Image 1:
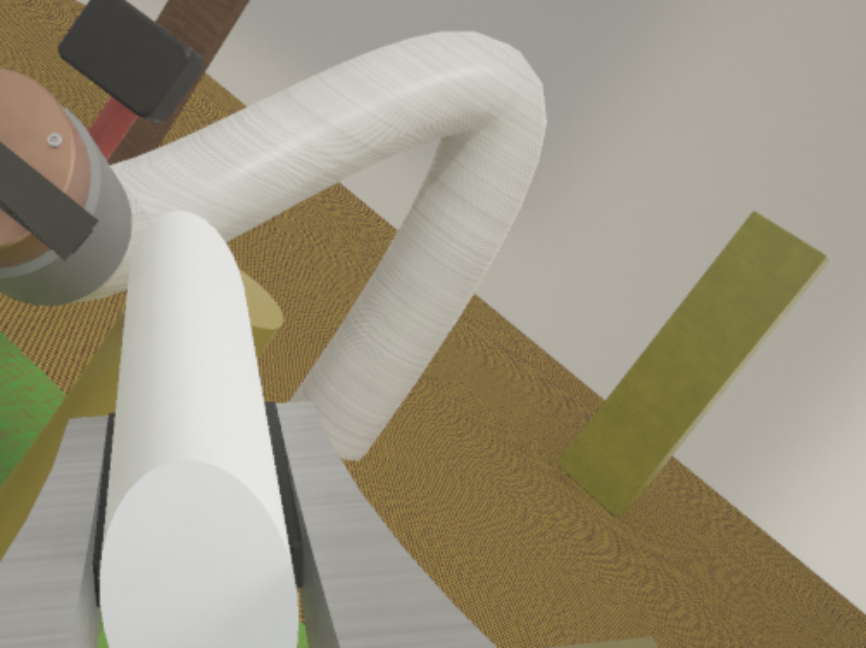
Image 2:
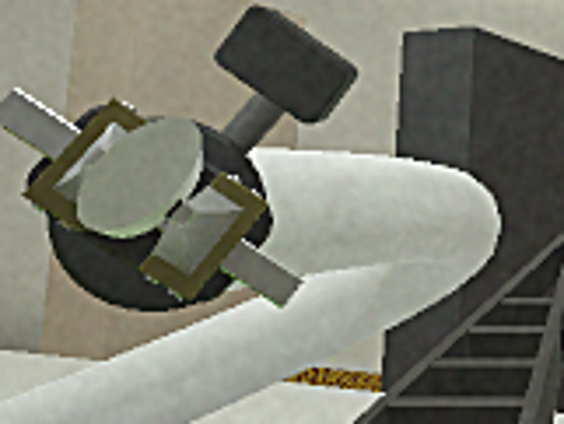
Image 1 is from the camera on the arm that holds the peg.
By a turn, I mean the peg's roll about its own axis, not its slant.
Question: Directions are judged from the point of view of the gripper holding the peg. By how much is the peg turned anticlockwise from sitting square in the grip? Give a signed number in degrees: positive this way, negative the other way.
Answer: +5
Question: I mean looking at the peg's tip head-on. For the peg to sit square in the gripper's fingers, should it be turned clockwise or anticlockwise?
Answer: Anticlockwise
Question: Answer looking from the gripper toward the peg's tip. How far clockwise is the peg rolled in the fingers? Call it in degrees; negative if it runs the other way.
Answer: -5
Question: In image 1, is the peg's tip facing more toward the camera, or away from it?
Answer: Away
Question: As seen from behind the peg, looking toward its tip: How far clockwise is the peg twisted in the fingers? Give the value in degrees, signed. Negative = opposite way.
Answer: -5
